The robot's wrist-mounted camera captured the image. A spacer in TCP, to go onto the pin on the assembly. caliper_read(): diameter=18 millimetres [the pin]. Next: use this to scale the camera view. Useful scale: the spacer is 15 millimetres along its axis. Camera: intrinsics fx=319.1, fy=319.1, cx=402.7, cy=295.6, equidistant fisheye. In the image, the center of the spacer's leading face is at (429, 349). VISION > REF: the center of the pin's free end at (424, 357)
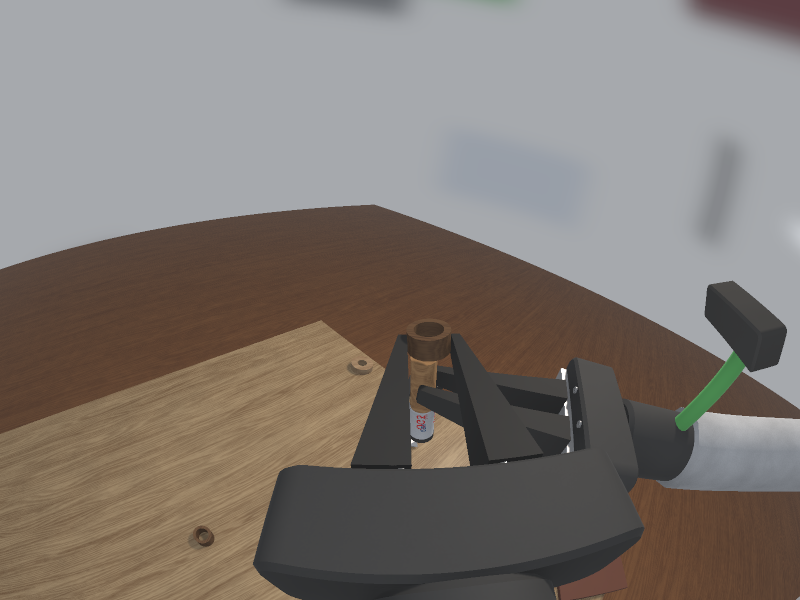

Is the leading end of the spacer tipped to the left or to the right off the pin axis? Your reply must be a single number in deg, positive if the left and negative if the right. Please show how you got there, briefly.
Leading end at (429, 349)
10 mm back along its center line: (428, 335)
If it were straight, that would be at (429, 335)
The difference has a component of 0.8 px to the left
At about 1.65 px/mm, that's 0.8 / 1.65 = 0.5 mm
Its tail end leans asin(0.5 / 10) = 3° that way, so its leading end points to the right
Answer: -3

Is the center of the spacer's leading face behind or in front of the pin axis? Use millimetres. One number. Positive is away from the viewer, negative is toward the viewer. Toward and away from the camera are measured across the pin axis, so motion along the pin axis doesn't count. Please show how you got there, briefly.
Leading end at (429, 349), pin at (424, 357)
Gap along the axis ≈ 11.6 mm
Pushed straight on, it lands at (428, 364)
Its miss has a component of 6.8 px toward the viewer
Scale that way ≈ 0.92 px/mm
Offset = 6.8 / 0.92 = 7.4 mm
Answer: -7.4
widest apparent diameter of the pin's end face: 27 px
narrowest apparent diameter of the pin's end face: 16 px
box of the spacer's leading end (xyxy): [407, 338, 450, 361]
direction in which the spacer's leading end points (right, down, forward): [0.05, 0.92, 0.40]
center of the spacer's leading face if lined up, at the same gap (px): (424, 342)
